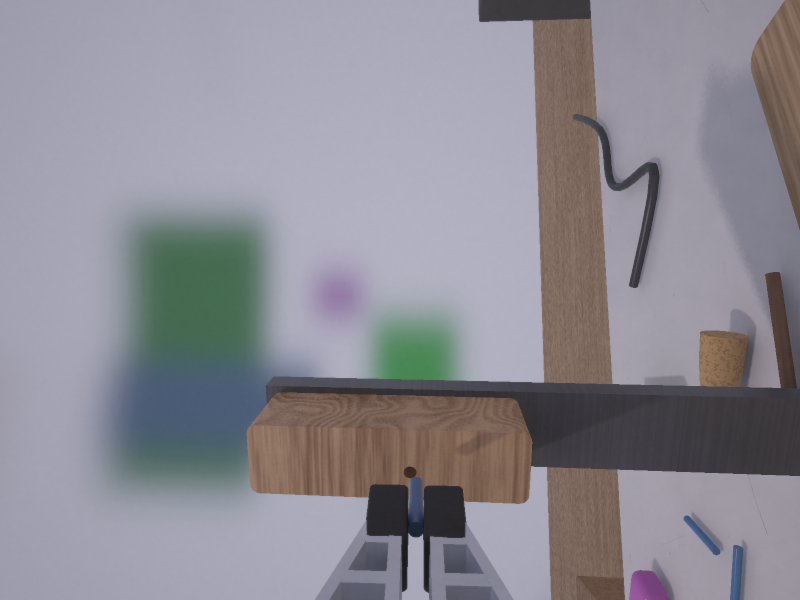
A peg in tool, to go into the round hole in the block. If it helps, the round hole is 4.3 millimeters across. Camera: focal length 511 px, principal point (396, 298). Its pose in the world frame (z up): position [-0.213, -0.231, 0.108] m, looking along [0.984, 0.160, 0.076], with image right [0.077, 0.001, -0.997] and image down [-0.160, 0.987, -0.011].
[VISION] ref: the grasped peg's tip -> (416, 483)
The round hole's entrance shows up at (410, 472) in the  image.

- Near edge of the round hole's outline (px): (410, 466)
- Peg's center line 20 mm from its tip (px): (416, 510)
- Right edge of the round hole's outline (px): (416, 473)
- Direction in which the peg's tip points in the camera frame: [0.04, -0.02, 1.00]
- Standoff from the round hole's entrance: 7 mm
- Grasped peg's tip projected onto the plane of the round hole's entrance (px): (417, 471)
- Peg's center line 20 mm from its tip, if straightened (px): (413, 523)

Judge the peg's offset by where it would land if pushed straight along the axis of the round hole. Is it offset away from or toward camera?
Toward

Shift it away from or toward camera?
Away

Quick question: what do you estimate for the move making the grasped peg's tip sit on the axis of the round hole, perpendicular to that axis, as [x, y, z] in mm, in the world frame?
[0.0, 0.5, 2.3]

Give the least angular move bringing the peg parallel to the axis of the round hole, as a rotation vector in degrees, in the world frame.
[0, 2, -11]

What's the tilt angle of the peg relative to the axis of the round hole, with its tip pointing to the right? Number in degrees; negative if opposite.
-1

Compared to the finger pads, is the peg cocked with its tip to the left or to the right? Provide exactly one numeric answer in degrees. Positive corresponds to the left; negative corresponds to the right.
0

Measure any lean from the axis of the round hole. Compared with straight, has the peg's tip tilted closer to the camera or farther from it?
Farther from the camera.

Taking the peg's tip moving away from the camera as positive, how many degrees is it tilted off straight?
11°

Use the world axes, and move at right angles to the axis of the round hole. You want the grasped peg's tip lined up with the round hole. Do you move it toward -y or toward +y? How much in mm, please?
0 mm
